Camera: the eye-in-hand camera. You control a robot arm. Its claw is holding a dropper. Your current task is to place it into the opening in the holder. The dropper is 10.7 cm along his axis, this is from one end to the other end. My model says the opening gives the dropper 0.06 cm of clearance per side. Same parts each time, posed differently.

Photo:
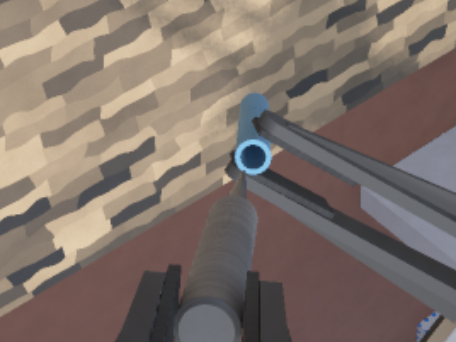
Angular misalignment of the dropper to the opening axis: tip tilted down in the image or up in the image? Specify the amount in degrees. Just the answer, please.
Down, 2 degrees
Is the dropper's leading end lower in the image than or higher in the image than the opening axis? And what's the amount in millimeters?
Higher, 2 mm

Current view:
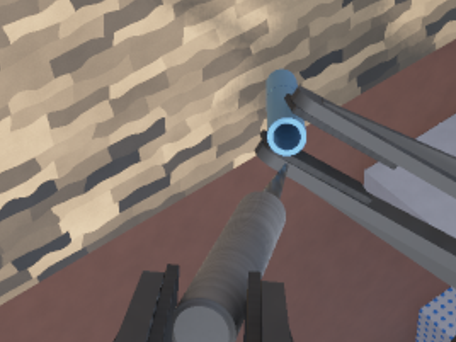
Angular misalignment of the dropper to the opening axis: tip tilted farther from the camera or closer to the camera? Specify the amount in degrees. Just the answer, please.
Farther, 2 degrees
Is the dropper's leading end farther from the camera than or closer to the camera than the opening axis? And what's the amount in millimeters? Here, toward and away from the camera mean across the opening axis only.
Farther, 6 mm

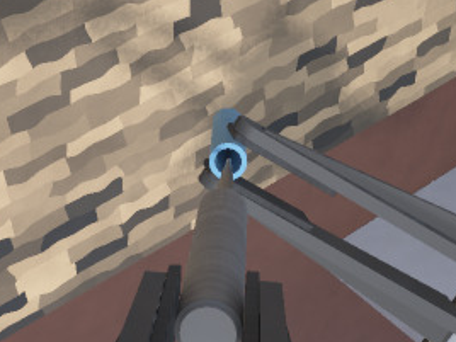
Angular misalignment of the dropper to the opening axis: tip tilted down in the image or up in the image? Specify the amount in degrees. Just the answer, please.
Up, 4 degrees
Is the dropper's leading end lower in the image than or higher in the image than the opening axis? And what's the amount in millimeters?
Higher, 2 mm

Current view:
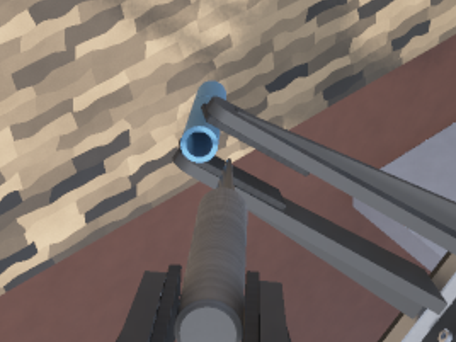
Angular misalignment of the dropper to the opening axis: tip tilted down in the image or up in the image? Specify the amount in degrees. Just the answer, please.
0 degrees
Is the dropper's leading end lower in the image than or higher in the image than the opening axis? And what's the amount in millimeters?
Lower, 1 mm

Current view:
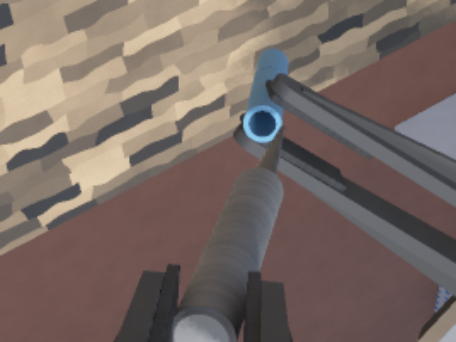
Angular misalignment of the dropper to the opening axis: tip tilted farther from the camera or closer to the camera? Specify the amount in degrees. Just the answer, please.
Closer, 2 degrees
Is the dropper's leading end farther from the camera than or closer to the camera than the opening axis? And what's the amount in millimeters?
Closer, 3 mm

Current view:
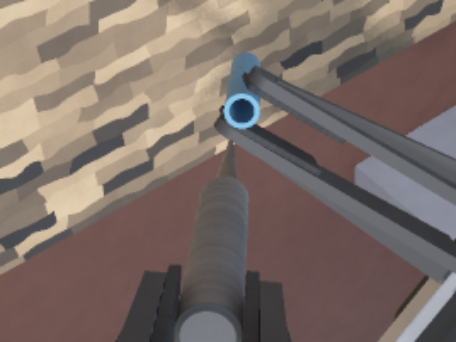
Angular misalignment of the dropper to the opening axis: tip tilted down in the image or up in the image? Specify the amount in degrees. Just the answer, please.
Up, 2 degrees
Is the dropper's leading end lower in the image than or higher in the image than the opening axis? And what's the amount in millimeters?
Lower, 2 mm
